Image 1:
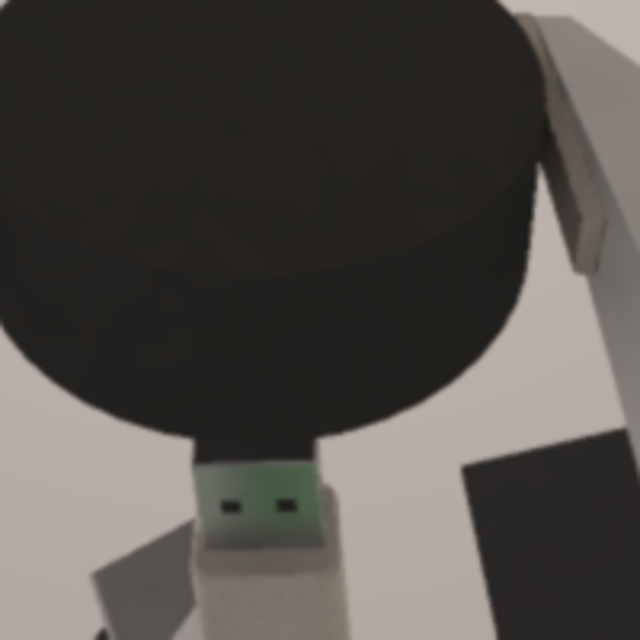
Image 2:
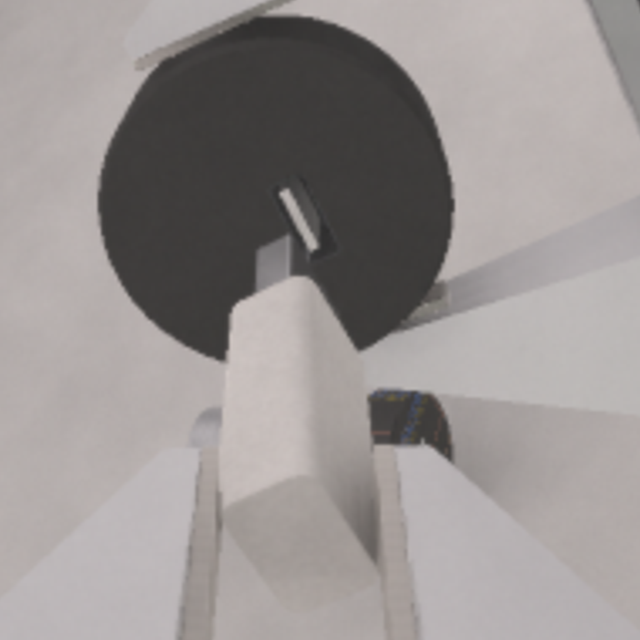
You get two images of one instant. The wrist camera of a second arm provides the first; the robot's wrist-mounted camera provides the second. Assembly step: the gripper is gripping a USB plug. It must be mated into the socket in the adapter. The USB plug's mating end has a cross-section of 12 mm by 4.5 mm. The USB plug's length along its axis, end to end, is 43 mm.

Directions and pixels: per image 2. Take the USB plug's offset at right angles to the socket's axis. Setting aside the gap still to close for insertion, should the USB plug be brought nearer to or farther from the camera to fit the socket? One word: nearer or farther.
farther

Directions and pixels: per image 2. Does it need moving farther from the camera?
Yes.

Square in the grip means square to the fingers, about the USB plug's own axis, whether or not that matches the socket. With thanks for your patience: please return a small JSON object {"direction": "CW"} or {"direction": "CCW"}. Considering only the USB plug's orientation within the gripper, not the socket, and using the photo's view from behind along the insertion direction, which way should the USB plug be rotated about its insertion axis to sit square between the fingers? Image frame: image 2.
{"direction": "CW"}

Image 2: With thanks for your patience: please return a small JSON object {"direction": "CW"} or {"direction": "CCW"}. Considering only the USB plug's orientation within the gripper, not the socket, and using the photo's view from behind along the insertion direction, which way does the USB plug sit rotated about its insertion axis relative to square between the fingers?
{"direction": "CCW"}

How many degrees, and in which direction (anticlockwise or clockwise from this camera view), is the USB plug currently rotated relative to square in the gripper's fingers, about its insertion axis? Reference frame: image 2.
28°, anticlockwise

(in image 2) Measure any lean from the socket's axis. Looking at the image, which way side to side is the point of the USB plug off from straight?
Left

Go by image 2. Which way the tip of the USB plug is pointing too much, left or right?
It points too much to the left.

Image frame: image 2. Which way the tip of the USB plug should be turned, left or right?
It should be turned to the right.

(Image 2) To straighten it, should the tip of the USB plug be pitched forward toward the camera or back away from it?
The tip should be pitched back away from the camera.

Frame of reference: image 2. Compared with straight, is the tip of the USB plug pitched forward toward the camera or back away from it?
The tip is pitched forward toward the camera.
